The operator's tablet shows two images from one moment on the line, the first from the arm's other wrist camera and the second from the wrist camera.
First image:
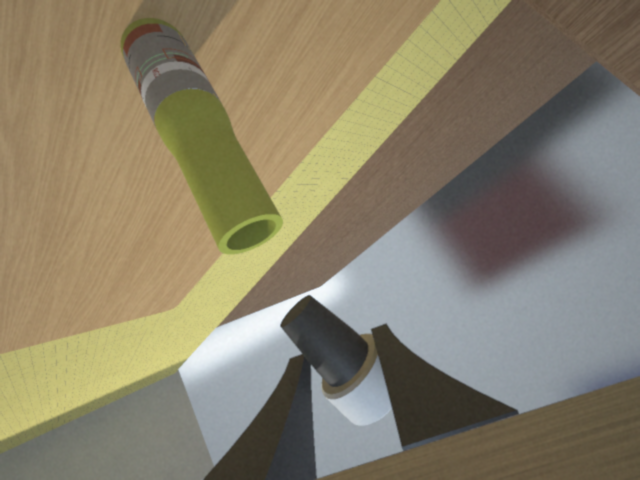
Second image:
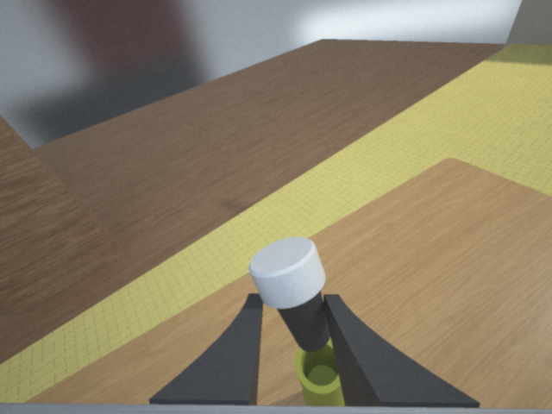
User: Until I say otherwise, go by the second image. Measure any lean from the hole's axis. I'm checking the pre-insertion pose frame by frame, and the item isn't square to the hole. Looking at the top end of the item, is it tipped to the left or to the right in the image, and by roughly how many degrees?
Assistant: To the left, about 9°
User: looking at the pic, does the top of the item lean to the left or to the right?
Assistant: left
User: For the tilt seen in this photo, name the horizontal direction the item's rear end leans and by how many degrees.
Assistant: Left, 9°
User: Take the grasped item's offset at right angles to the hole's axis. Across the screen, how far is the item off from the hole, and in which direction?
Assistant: 1 mm to the left
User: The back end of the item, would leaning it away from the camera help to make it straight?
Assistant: No
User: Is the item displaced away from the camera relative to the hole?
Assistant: Yes
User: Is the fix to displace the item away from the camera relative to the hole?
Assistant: No
